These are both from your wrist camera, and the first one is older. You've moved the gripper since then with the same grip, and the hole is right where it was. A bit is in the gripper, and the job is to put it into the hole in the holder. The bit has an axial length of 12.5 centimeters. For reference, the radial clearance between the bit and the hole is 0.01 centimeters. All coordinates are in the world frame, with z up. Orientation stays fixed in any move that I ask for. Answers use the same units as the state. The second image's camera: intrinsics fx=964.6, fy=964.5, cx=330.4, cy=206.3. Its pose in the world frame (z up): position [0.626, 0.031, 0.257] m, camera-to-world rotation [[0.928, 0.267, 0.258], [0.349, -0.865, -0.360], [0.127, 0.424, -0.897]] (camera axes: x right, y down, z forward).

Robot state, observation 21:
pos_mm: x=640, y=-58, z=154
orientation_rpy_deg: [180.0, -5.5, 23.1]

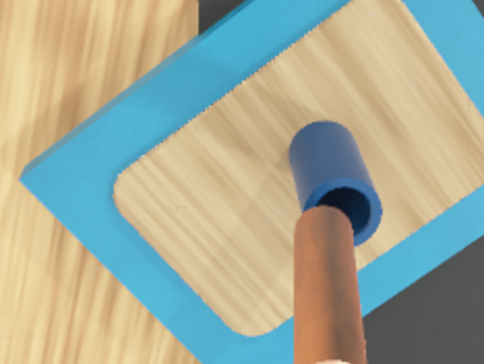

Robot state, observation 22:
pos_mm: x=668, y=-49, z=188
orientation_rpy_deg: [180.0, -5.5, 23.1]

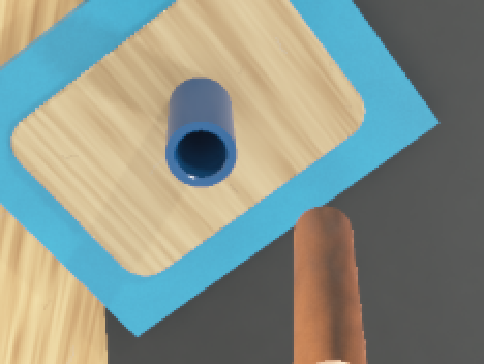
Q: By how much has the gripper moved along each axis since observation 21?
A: x=28, y=9, z=34

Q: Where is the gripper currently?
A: x=668, y=-49, z=188

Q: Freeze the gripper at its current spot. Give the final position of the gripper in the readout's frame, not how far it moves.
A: x=668, y=-49, z=188
